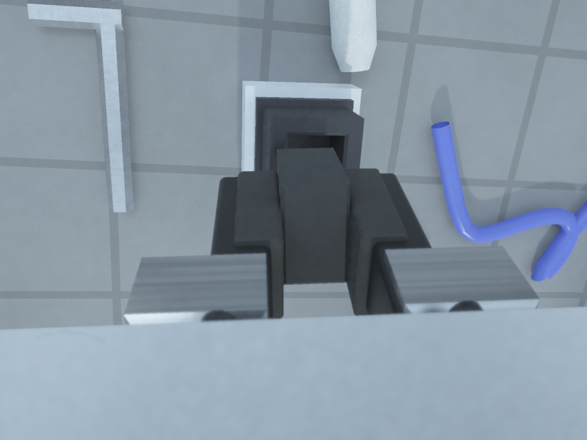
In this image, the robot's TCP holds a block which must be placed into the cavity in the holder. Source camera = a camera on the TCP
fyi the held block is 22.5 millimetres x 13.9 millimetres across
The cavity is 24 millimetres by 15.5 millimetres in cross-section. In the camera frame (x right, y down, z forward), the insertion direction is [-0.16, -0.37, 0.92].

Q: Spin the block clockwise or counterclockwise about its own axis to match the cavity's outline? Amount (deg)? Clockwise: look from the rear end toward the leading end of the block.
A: Clockwise, 4 degrees
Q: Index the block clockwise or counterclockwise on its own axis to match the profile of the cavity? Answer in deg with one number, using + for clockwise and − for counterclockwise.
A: 4
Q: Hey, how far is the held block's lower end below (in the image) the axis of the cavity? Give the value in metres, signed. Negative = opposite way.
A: 0.0001
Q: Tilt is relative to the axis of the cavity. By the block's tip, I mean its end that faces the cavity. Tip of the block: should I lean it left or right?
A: Left.
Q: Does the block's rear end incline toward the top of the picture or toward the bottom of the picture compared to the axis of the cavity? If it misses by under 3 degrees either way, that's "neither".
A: neither
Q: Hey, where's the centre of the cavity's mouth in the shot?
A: (314,179)
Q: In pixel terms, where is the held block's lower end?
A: (305,190)
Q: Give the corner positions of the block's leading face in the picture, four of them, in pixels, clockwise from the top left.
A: (280,151), (329,150), (328,226), (282,228)
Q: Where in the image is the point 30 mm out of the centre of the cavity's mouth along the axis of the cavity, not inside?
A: (341,218)
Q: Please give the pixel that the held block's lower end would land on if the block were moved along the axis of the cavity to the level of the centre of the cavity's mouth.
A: (299,180)
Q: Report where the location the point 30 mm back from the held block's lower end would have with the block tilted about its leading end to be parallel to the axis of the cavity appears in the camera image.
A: (331,236)
